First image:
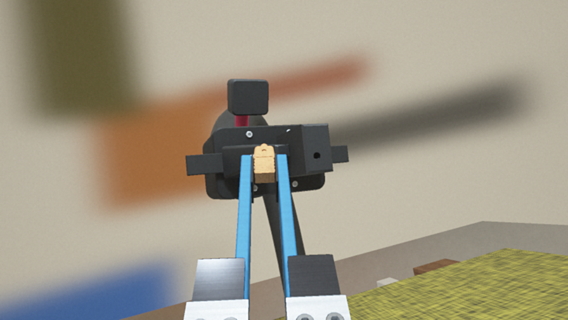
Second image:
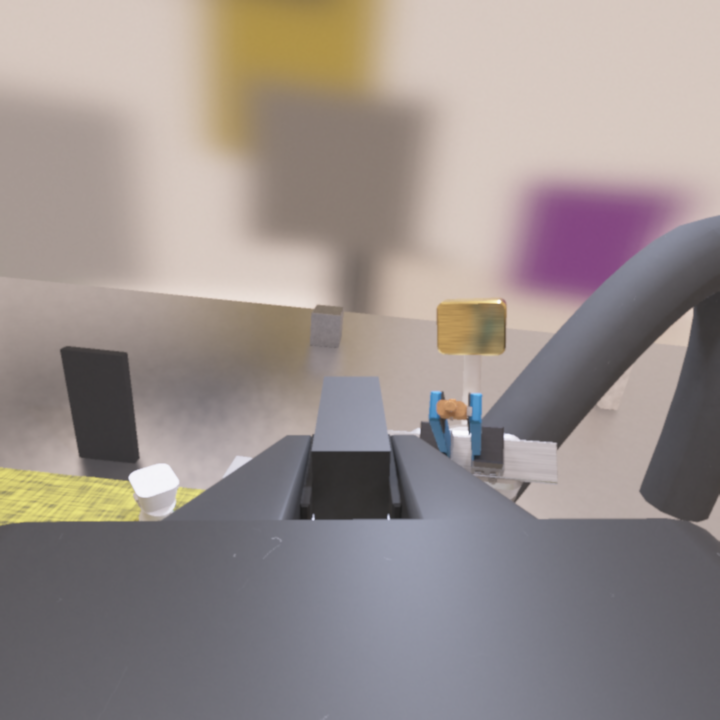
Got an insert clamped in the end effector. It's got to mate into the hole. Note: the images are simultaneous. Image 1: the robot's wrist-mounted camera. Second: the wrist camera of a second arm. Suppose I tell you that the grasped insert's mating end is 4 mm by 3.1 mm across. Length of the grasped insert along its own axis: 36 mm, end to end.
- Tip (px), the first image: (264, 147)
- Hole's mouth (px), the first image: (317, 156)
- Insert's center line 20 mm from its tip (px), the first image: (264, 162)
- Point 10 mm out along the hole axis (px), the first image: (325, 154)
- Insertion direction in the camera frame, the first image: [-0.34, 0.10, 0.93]
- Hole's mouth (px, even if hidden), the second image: (355, 427)
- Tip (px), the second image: (449, 407)
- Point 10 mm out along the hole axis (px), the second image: (355, 414)
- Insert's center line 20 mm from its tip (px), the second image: (453, 410)
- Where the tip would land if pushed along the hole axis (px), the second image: (450, 409)
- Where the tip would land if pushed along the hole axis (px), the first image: (263, 147)

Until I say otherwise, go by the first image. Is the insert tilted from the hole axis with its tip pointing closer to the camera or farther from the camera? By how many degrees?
25° farther

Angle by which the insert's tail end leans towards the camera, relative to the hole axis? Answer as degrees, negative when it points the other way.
25

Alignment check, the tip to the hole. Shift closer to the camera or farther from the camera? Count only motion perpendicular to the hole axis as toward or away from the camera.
Farther

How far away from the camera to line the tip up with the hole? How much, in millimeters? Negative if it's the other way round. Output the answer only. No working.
29

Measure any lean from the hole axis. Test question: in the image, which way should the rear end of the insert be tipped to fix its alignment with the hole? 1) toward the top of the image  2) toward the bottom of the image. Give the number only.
1

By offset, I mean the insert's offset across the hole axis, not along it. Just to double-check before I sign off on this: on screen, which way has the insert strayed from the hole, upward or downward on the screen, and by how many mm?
Upward, 14 mm
